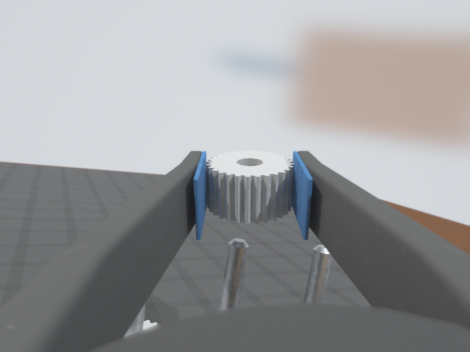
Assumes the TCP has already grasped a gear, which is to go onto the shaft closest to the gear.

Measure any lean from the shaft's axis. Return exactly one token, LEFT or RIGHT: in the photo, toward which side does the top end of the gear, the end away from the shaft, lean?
LEFT
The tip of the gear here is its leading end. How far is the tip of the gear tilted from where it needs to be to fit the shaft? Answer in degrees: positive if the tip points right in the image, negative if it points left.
+8°
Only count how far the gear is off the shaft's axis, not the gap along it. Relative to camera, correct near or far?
Near
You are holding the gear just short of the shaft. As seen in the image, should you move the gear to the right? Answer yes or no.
No
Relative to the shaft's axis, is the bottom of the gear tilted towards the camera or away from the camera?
away
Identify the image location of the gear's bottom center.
(249, 204)
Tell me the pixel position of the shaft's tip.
(239, 240)
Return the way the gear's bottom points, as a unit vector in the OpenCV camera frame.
[0.00, 0.94, 0.34]
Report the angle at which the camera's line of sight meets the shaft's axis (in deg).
73°
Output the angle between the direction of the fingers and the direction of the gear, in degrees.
90°
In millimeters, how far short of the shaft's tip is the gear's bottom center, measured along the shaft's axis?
14.5 mm
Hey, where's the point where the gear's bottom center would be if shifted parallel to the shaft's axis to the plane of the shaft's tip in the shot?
(244, 236)
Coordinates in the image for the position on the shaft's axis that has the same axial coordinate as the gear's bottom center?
(244, 207)
